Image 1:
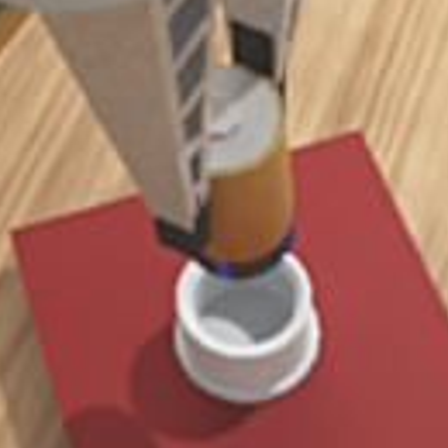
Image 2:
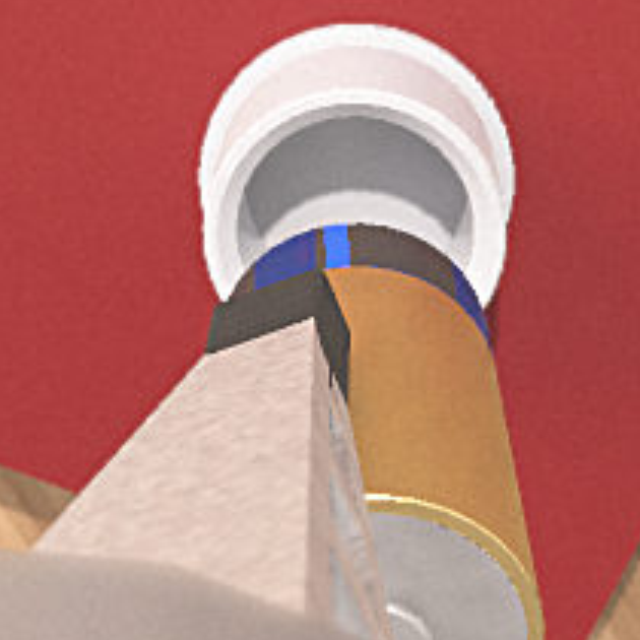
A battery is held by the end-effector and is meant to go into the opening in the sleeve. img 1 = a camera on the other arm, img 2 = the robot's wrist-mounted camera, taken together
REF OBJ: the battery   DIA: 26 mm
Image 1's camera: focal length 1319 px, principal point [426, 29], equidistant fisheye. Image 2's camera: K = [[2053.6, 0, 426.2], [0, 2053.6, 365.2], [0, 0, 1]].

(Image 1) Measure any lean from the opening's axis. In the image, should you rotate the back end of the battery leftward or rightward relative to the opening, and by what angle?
Rightward, 3°
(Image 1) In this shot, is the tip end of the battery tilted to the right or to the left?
It's tilted to the right.
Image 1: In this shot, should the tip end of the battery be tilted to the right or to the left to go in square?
It should be tilted to the left.
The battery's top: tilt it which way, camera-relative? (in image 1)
Away from the camera.
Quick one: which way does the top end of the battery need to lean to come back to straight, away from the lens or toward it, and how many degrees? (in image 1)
Away from the lens, 5°
